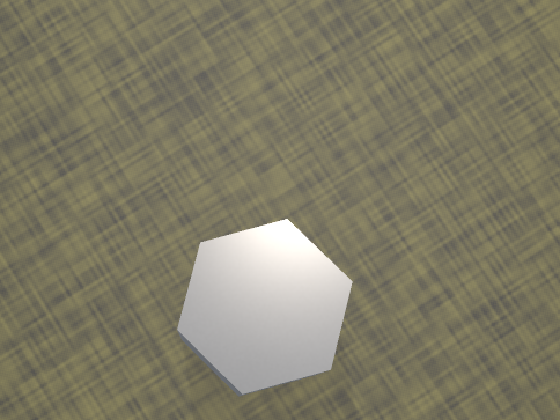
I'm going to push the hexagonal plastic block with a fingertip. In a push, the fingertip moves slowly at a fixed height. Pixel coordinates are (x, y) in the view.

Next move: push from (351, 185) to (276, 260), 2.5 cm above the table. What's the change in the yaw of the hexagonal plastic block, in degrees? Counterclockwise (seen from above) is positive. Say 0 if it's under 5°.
19
